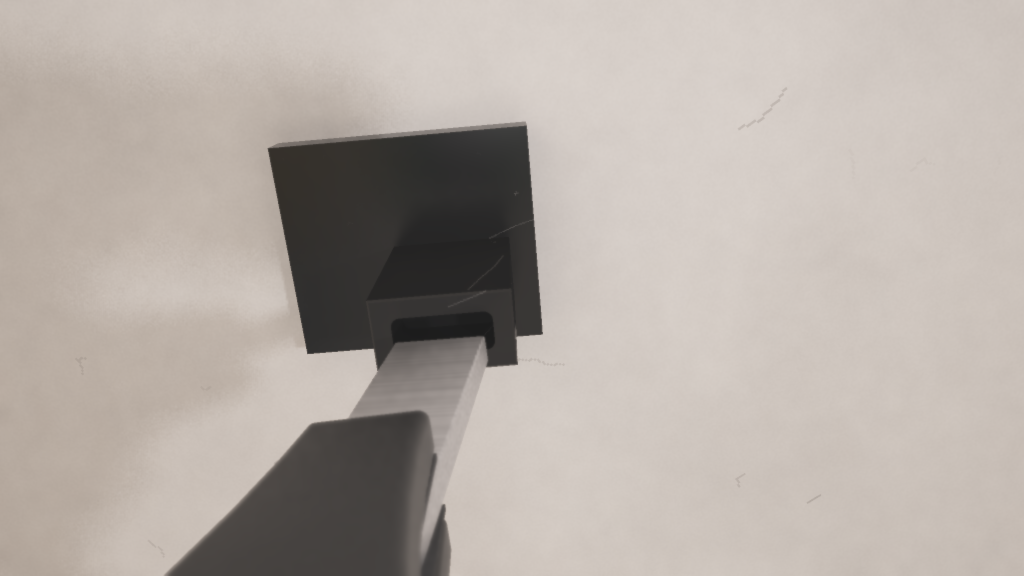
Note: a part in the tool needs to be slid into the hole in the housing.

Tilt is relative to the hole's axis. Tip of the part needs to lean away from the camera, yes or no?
Yes
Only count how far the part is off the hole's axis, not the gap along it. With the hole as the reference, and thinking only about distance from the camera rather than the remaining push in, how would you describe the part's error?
Further from the camera than the target
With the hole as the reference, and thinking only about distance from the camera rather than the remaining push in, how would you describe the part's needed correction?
Closer to the camera
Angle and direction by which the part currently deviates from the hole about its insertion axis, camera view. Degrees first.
2° counterclockwise
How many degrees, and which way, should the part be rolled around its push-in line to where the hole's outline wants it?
2° clockwise.
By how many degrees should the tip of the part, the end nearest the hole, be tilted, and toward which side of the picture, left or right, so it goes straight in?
7° to the left
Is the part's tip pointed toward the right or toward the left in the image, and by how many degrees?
Toward the right, 7°
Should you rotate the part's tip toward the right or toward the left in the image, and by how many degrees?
Toward the left, 7°
